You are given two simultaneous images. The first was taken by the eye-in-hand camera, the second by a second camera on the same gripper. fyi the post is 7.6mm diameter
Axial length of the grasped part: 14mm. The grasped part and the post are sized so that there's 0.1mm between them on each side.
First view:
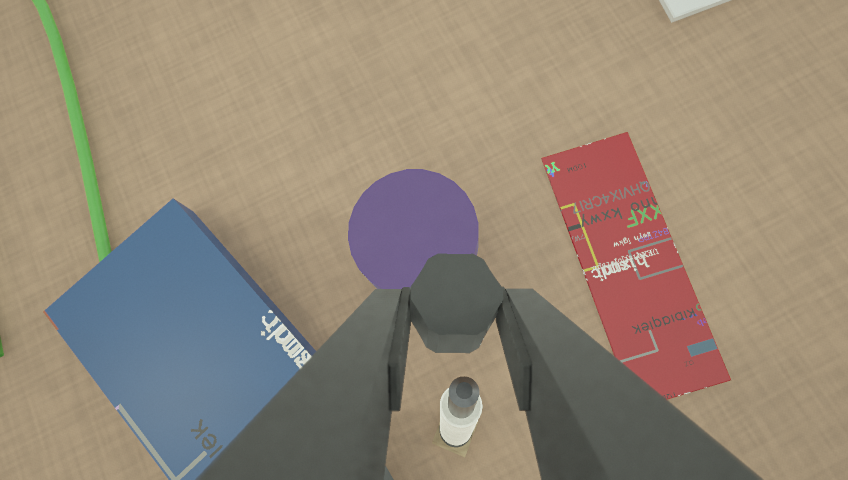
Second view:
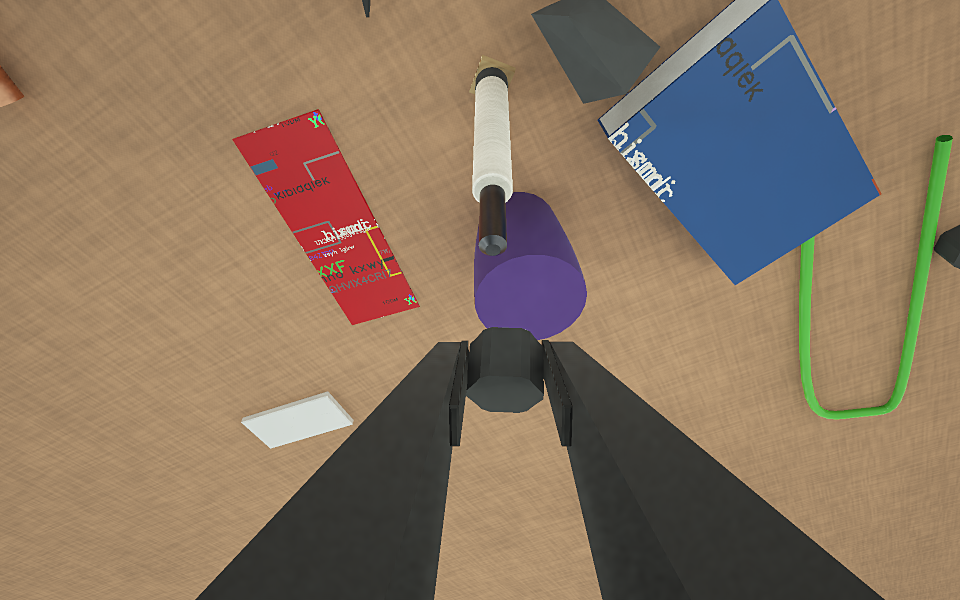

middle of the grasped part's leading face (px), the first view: (451, 315)
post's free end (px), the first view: (464, 390)
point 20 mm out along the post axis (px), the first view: (467, 375)
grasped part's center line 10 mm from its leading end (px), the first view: (455, 299)
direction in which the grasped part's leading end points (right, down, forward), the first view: [-0.03, 0.43, 0.90]
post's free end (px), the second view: (493, 250)
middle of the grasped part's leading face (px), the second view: (506, 346)
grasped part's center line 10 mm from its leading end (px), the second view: (505, 381)
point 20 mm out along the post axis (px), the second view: (493, 307)
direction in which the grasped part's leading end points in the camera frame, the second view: [0.06, -0.77, 0.64]
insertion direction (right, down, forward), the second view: [0.01, -0.74, 0.67]
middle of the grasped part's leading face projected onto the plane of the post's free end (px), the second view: (504, 283)
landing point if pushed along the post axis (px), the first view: (450, 339)
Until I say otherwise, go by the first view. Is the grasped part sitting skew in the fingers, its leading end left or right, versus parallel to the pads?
left
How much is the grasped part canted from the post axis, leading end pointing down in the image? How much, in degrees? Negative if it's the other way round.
+2
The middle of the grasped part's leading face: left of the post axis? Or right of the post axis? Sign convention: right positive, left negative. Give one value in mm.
-3.2
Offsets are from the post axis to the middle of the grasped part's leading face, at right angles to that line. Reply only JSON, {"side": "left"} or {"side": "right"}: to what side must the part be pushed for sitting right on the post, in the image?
{"side": "right"}
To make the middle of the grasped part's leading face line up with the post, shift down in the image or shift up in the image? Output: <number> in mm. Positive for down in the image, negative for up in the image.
+12.7
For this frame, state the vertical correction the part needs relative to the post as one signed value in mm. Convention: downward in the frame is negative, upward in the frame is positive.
-12.7 mm
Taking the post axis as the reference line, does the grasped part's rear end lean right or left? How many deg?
3° right
